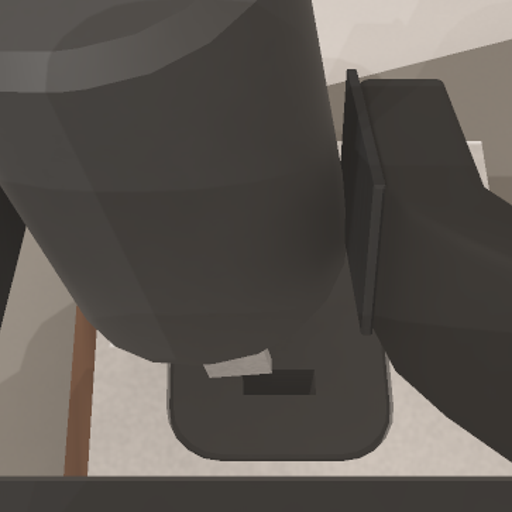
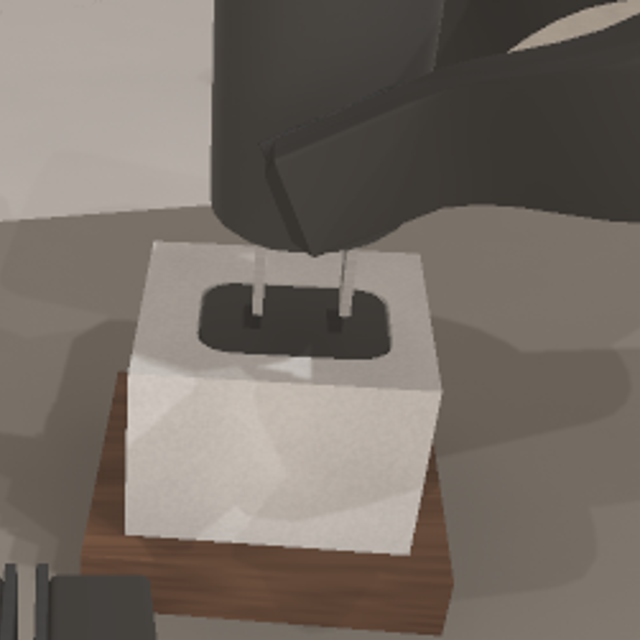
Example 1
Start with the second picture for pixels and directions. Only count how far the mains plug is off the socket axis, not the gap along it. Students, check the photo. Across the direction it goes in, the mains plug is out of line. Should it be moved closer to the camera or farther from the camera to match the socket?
Farther
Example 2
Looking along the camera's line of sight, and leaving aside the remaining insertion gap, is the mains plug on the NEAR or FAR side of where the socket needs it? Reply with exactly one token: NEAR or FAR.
NEAR
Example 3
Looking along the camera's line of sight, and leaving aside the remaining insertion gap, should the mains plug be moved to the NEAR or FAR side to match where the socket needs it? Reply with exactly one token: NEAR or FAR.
FAR
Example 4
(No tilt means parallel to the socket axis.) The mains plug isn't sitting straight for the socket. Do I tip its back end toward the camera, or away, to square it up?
Away
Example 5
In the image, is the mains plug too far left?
No
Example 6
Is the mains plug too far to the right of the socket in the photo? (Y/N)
Y
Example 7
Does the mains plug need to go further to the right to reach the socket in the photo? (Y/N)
N
